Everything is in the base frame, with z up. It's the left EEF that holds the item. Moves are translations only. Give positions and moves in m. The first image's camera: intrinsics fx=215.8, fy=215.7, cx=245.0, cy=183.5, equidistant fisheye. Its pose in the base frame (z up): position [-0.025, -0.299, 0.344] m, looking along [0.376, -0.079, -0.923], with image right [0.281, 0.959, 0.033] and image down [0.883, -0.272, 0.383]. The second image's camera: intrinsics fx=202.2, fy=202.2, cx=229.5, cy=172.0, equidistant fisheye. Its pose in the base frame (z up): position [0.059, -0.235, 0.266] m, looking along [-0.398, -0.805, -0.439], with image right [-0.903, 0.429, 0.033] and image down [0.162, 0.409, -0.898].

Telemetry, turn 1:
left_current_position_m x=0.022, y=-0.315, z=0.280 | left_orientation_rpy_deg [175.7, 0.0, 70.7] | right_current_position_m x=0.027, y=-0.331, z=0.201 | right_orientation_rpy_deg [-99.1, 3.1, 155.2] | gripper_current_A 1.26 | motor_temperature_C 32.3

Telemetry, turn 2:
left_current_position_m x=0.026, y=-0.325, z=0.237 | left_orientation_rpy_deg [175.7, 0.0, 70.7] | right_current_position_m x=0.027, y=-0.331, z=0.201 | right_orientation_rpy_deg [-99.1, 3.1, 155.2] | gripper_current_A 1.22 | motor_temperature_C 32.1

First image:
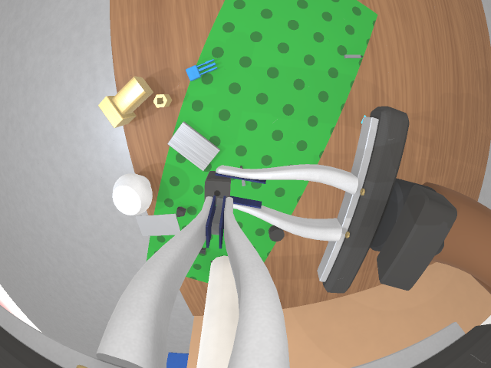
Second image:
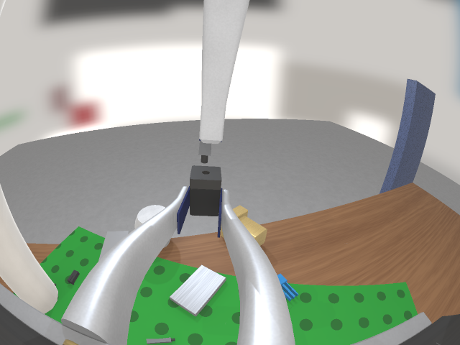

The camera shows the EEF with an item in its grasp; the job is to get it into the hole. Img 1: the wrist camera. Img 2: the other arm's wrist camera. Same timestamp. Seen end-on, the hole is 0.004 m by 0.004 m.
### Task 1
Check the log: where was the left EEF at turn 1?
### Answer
x=0.022, y=-0.315, z=0.280
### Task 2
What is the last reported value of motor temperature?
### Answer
32.1 C
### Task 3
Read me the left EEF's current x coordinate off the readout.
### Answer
0.026
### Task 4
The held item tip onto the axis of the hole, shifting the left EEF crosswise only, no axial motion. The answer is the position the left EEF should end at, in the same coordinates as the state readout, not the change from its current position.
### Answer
x=0.024, y=-0.327, z=0.237
